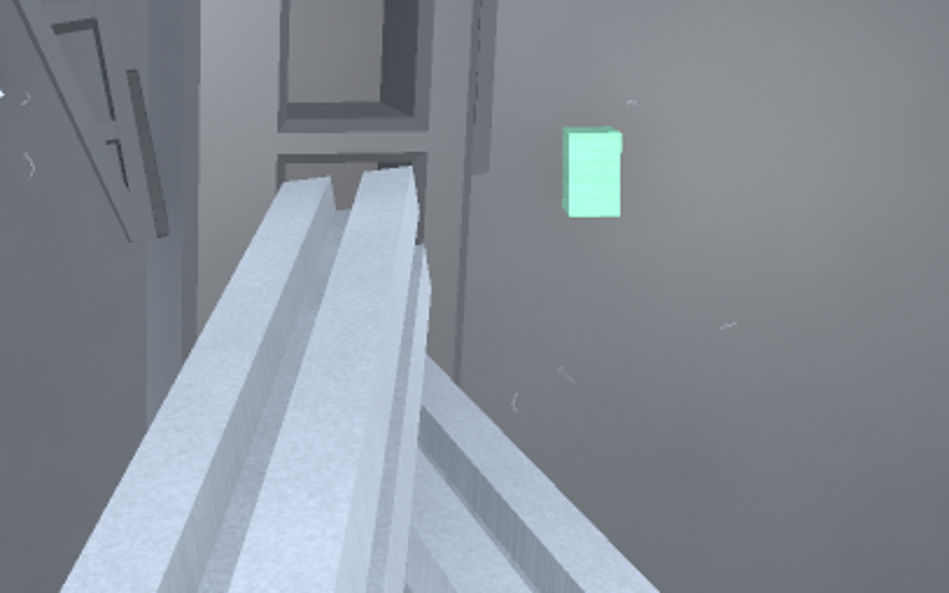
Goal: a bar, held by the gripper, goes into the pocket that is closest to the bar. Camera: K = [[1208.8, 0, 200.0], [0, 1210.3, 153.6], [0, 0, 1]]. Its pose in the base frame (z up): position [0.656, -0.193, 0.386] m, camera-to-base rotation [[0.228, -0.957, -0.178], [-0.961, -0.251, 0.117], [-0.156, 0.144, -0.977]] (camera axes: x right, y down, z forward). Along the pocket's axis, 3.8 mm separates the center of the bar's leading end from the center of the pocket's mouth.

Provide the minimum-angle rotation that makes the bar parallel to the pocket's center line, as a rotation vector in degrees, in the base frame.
[20, 8, 2]

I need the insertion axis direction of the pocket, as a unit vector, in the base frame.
[-0.03, 0.31, -0.95]

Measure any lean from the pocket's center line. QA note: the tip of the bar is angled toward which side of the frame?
Right

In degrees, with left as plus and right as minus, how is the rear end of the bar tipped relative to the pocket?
+21°

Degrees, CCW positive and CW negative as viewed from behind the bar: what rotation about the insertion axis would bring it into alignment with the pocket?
-11°

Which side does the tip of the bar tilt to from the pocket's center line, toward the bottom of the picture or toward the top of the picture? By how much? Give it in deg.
Up, 4°

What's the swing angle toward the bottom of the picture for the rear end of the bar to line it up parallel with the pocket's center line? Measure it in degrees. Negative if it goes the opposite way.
-4
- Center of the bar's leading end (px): [357, 235]
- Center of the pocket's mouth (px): [350, 228]
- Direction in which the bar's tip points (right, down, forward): [0.21, -0.25, 0.95]
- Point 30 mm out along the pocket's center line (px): [411, 283]
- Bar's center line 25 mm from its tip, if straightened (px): [408, 281]
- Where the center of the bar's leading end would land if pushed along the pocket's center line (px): [350, 229]
